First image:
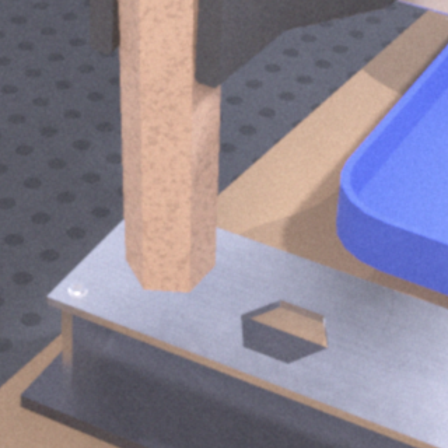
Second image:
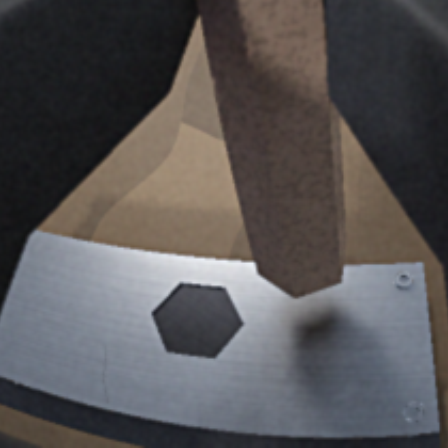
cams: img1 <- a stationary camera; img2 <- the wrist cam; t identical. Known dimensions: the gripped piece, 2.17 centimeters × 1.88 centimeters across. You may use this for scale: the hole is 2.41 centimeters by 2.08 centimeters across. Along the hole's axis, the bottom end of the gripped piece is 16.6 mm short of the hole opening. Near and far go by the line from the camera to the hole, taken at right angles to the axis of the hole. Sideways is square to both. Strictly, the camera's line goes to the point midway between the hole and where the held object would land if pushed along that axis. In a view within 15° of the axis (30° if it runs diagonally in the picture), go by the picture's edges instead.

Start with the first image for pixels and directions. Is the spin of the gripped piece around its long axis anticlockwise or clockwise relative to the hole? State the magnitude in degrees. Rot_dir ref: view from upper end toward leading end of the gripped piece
anticlockwise, 24°

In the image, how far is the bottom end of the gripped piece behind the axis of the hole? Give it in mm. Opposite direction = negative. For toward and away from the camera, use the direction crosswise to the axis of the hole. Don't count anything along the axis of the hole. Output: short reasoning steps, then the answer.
The first image: leading end at [170, 265], hole at [284, 331]
The second image: leading end at [303, 263], hole at [196, 319]
Let g be the gap along the axis, d the offset away from the first image's camera, and s the offset to the right in the first image
s ≈ -28.7 mm
In the first image it looks 12.9 mm out along the axis: 0.76 g + 0.65 d + 0.03 s = 12.9
In the second image it looks -0.4 mm out along the axis: 0.41 g - 0.89 d + 0.19 s = -0.4
Solving: g = 16.5 mm, d = 1.9 mm
Answer: 1.9

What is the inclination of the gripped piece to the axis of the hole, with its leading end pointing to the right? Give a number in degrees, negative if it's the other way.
1

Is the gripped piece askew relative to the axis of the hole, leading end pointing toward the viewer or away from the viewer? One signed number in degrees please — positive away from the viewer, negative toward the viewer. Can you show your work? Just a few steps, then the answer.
If it were straight, the gripped piece would be seen about 52° from end-on
It's seen about 43° from end-on
Its upper end leans 52 - 43 = 9° toward the viewer, so its leading end points away from the viewer
Answer: 9

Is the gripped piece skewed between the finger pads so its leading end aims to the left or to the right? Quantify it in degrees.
left, 2°
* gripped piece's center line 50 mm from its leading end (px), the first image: [170, 109]
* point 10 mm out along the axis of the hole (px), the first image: [287, 299]
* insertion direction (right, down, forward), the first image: [-0.06, 0.82, 0.57]
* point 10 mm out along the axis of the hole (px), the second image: [187, 304]
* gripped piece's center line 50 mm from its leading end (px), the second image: [279, 95]
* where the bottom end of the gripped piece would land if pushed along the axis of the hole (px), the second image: [306, 291]
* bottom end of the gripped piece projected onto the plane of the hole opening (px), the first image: [168, 318]

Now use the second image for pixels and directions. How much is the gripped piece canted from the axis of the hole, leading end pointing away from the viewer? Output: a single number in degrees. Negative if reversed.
-8
